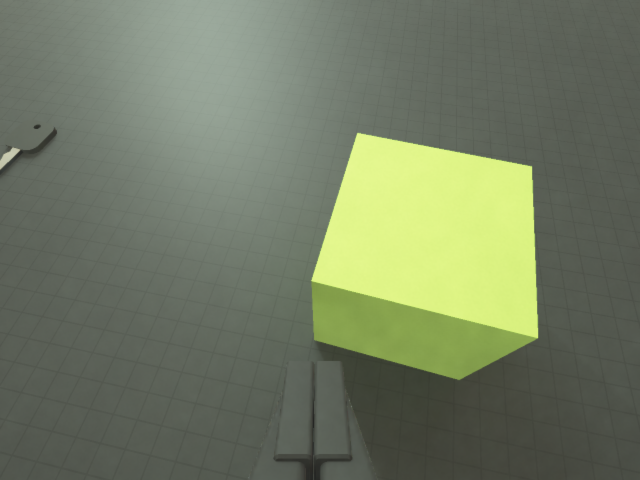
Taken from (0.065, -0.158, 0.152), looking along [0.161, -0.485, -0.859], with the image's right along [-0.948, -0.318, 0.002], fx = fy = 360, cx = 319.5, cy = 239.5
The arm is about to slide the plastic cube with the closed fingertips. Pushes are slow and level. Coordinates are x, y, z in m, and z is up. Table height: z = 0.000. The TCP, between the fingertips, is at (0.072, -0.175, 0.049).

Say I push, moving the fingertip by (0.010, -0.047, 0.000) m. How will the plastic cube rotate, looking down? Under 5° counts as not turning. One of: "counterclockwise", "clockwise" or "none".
clockwise

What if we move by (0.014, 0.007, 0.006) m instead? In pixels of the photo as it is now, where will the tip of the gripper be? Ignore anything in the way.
(252, 381)

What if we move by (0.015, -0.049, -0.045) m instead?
(319, 276)

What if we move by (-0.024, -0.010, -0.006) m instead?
(404, 373)

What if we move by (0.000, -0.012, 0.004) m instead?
(326, 331)

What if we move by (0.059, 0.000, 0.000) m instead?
(128, 309)

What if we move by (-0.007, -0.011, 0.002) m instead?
(350, 343)

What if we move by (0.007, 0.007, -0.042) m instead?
(292, 409)
